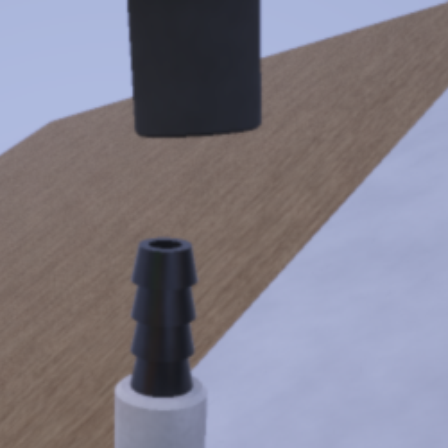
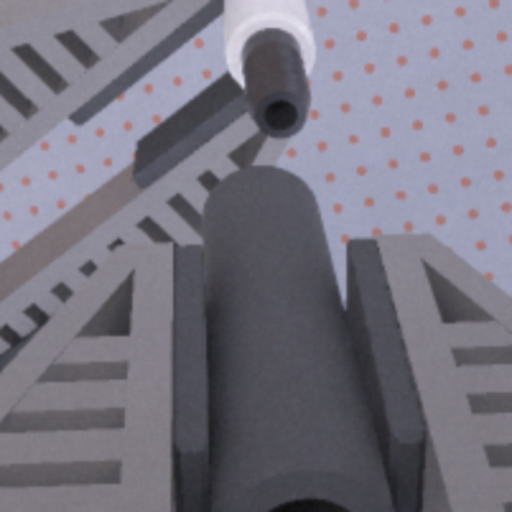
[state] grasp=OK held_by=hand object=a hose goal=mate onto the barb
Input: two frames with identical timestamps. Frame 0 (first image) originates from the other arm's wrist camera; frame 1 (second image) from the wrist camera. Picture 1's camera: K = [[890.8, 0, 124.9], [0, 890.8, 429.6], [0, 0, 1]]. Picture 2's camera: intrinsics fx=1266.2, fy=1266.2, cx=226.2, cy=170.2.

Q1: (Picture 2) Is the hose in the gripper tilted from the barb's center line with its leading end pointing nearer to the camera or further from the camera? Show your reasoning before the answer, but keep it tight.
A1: Leading end at (260, 218)
30 mm back along its center line: (286, 401)
If it were straight, that would be at (284, 437)
The difference has a component of 34.0 px nearer to the camera
At about 11.6 px/mm, that's 34.0 / 11.6 = 2.9 mm
Its rear end leans asin(2.9 / 30) = 6° that way, so its leading end points further from the camera
=> Further
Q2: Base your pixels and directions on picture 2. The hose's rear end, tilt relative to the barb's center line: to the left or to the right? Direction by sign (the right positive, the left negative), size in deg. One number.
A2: 1
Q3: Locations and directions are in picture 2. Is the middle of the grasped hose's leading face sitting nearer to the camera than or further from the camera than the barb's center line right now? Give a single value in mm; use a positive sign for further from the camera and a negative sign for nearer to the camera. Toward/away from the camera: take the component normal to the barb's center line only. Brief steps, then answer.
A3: Picture 2: leading end at (260, 218), barb at (280, 115)
Picture 1: leading end at (198, 131), barb at (165, 244)
Let g be the gap along the axis, d the offset away from picture 2's camera, and s the offset to the right in picture 2
s ≈ -3.1 mm
In picture 2 it looks 8.9 mm out along the axis: 0.43 g + 0.9 d + 0.03 s = 8.9
In picture 1 it looks 9.4 mm out along the axis: 0.97 g - 0.13 d + 0.22 s = 9.4
Solving: g = 11.0 mm, d = 4.7 mm
=> 4.7
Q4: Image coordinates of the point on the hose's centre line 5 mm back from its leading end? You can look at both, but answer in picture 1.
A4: (195, 67)
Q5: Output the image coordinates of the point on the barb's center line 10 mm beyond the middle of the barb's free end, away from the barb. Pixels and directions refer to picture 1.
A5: (168, 134)
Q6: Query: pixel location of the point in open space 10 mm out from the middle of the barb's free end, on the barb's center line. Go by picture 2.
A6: (288, 163)
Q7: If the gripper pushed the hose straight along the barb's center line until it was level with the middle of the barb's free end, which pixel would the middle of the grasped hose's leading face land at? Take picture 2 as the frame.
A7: (254, 162)
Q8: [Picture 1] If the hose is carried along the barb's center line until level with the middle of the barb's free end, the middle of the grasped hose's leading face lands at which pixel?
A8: (192, 259)
